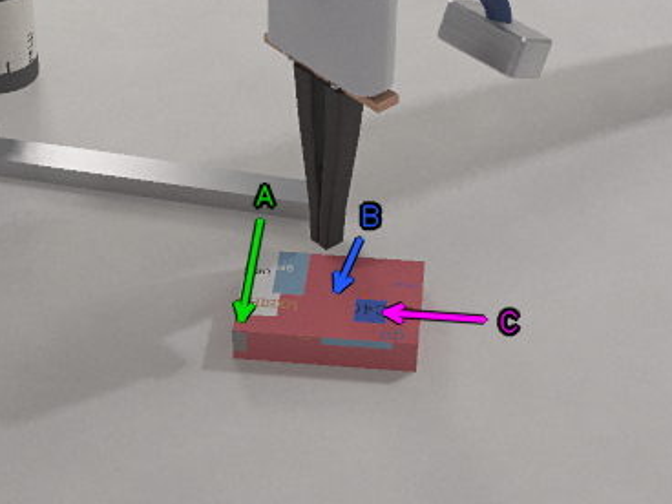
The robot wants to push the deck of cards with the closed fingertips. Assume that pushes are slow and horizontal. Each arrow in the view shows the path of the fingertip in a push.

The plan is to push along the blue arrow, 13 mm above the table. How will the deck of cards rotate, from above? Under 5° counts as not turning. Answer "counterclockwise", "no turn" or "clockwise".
no turn
